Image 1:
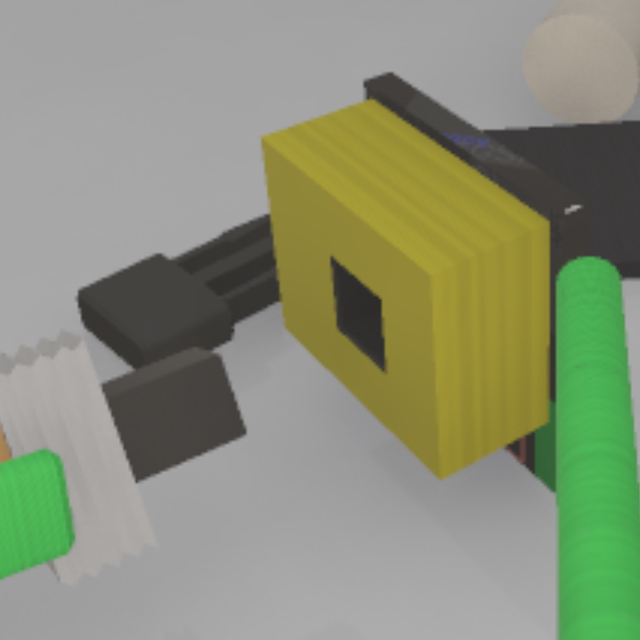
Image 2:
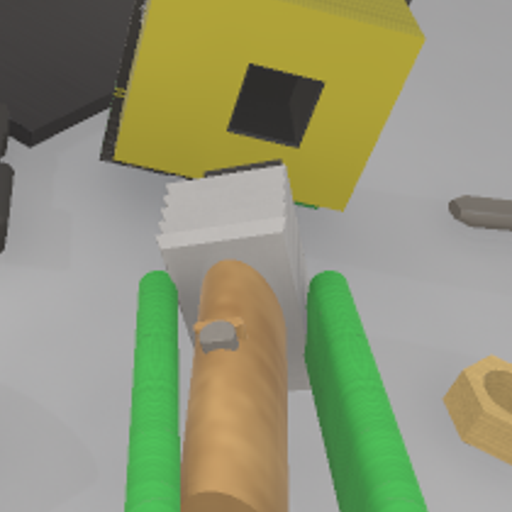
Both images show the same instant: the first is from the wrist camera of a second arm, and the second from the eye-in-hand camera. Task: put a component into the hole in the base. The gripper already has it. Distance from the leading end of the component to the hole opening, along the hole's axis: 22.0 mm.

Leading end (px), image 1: (222, 389)
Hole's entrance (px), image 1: (358, 314)
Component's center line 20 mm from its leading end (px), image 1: (91, 443)
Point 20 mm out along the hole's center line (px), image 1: (242, 366)
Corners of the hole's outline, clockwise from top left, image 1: (332, 259), (379, 300), (384, 370), (338, 327)
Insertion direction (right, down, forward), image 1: [0.78, -0.34, 0.53]
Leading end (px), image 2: (250, 195)
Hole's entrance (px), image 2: (274, 107)
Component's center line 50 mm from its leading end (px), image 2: (238, 435)
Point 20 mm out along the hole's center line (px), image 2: (283, 164)
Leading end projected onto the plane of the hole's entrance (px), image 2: (244, 129)
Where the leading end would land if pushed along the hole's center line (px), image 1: (347, 332)
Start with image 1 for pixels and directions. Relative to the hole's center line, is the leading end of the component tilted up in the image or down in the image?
Down
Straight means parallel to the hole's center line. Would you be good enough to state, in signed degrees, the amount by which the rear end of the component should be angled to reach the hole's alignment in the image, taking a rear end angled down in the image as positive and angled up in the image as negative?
+2°
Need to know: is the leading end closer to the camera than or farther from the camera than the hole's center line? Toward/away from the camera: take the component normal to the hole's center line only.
Farther
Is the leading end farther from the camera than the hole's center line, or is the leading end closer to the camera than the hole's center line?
Farther
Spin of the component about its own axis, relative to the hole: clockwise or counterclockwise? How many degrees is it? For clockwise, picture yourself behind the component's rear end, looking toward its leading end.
Counterclockwise, 29 degrees
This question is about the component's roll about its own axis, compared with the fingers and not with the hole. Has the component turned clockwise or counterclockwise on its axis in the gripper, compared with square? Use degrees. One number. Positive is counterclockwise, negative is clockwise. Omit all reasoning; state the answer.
15
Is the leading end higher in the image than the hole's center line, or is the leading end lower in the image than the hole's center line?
Lower
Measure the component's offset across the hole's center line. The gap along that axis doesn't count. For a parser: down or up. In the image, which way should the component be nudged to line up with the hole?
up
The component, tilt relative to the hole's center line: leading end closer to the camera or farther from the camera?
Closer
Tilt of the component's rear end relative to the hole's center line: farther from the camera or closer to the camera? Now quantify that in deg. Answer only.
Farther, 4 degrees
